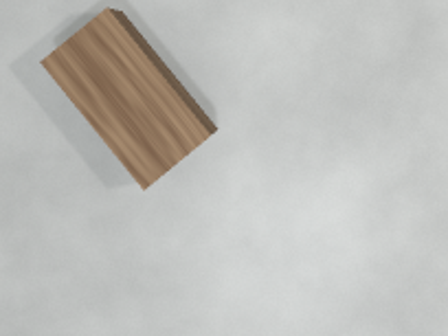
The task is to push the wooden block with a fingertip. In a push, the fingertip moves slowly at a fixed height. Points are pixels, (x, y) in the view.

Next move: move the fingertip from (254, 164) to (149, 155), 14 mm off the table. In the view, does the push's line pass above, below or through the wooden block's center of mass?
Below it

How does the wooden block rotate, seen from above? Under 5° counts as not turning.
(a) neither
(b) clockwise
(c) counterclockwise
b
